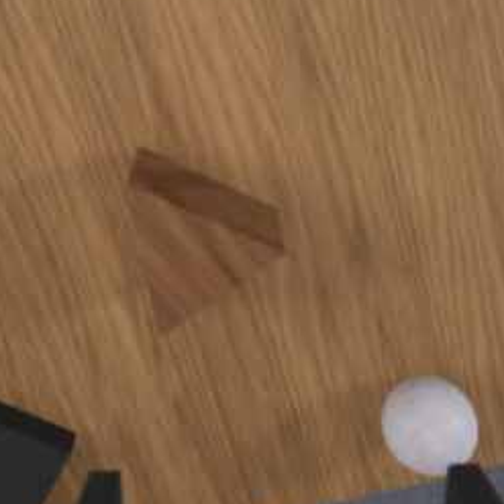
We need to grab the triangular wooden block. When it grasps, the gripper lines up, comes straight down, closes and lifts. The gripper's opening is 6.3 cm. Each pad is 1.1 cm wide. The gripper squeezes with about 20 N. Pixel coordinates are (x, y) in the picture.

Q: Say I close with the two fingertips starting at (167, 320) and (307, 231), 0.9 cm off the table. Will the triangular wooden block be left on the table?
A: Yes.
